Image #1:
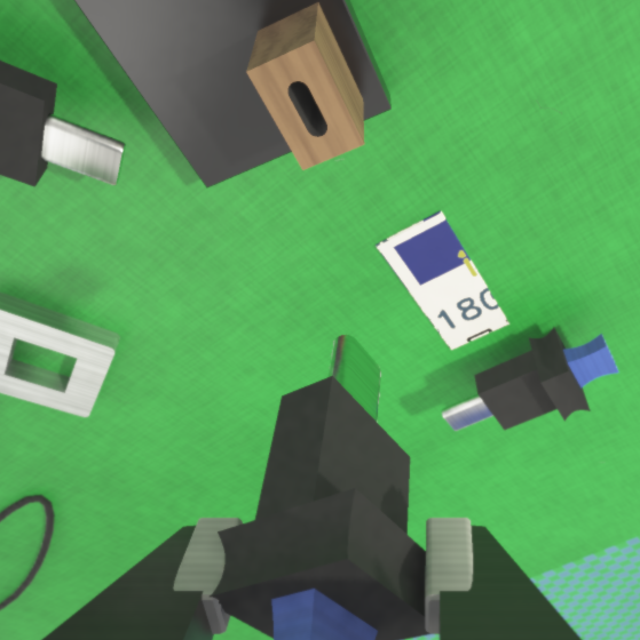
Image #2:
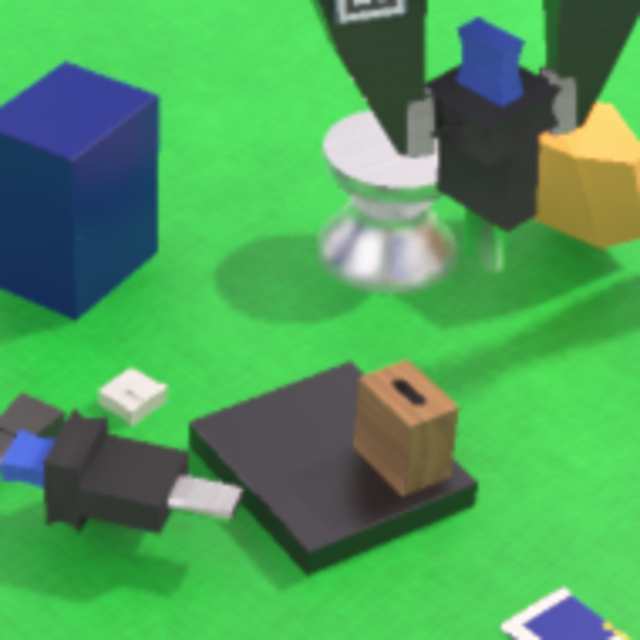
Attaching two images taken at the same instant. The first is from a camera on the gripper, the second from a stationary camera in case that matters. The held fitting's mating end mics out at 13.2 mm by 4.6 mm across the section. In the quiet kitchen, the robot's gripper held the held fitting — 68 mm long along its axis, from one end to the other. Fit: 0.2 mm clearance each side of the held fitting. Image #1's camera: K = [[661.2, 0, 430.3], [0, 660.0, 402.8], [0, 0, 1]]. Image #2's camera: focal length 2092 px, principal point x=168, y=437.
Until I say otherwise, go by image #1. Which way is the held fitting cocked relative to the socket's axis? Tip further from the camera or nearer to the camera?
Nearer
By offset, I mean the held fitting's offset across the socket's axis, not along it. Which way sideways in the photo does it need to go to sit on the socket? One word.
left
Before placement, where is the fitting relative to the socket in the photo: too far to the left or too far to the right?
It's too far to the right.
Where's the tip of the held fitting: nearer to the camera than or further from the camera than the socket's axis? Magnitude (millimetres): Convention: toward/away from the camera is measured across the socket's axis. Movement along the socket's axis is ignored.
Further, 21 mm
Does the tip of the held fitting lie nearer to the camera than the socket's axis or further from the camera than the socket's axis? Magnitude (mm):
Further, 21 mm
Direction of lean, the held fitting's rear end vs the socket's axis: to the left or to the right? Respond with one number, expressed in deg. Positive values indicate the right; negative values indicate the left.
-5
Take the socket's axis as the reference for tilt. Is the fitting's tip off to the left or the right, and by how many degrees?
The right, 5°
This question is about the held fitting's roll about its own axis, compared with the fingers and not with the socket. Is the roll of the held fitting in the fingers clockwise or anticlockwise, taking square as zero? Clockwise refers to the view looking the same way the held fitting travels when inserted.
Anticlockwise
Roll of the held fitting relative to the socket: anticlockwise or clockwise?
Anticlockwise
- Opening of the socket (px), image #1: x=308, y=109
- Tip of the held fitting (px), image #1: x=358, y=356
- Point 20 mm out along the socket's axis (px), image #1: x=303, y=149
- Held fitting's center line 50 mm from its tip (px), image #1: x=329, y=594
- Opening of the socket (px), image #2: x=408, y=392
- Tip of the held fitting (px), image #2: x=484, y=259
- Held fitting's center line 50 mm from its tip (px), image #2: x=489, y=98
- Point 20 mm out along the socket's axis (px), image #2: x=414, y=337
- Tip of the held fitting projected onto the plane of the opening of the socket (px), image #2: x=461, y=438
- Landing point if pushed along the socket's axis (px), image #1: x=356, y=195
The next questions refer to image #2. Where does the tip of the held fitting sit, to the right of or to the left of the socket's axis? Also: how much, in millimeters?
Right, 16 mm
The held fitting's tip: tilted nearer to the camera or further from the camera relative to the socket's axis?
Further
